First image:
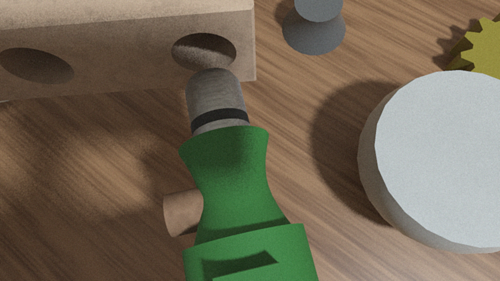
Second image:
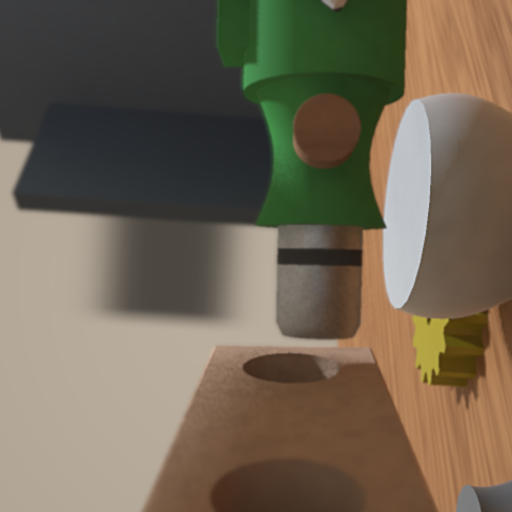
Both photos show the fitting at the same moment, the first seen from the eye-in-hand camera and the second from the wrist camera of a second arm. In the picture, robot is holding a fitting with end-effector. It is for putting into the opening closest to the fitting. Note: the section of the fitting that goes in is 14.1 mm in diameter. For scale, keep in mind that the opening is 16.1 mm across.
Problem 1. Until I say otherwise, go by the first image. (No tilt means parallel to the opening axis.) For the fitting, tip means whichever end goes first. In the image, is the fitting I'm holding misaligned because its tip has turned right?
No

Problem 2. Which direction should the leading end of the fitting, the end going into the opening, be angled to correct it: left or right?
right

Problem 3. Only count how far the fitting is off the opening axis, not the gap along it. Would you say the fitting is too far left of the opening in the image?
No

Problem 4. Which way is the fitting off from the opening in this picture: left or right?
right

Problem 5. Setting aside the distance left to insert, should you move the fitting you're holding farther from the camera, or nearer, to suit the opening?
Nearer

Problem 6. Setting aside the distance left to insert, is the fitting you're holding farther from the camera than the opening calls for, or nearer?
Farther
